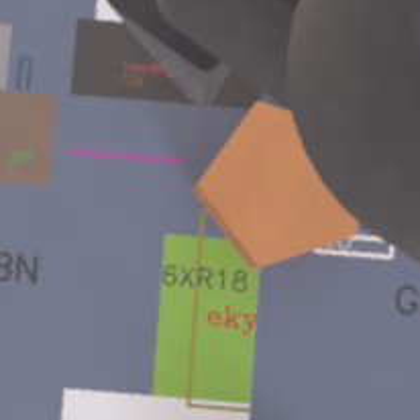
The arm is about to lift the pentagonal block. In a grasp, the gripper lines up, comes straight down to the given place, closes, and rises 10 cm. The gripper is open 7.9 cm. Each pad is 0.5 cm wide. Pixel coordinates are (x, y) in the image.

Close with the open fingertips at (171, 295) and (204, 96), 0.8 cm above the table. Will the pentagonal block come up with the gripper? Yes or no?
No
